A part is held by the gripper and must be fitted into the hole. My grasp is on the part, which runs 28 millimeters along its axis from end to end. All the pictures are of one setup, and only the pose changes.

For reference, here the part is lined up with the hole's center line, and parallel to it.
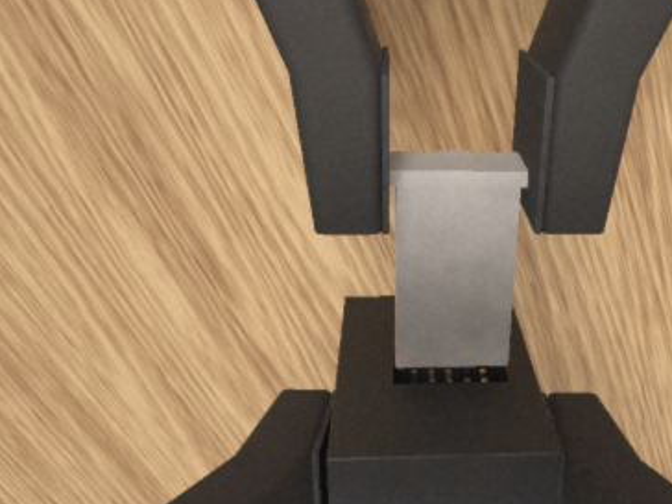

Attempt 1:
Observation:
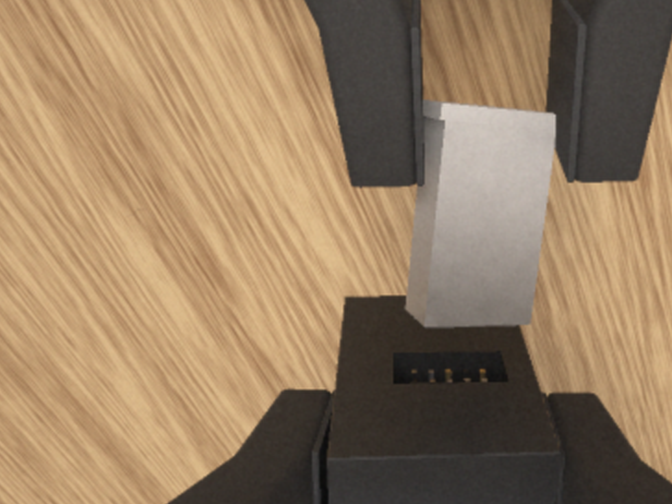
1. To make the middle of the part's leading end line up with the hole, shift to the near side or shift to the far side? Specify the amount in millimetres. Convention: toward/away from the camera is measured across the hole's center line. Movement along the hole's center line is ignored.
Far side, 1.6 mm

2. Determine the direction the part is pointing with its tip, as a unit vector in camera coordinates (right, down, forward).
[-0.11, 0.97, 0.22]

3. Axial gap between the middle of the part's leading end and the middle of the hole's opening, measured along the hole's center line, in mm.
9.0 mm

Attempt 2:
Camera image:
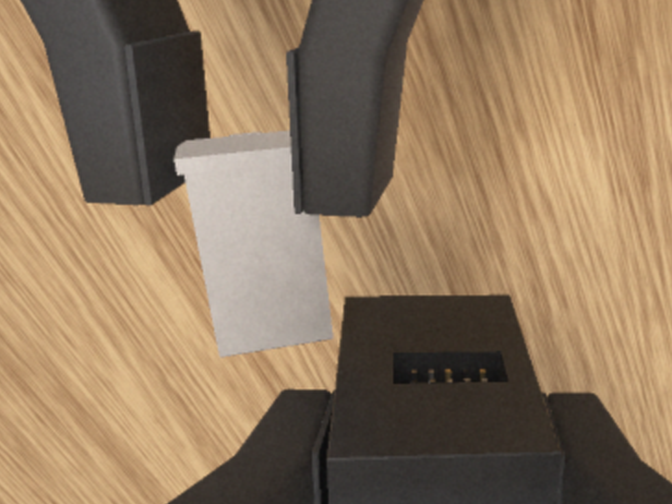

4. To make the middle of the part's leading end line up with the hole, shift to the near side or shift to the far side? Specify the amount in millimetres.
Near side, 4.4 mm

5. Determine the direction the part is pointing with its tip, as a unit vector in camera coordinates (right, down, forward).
[0.03, 0.91, 0.42]

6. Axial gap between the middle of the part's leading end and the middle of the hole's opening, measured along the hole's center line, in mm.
3.4 mm
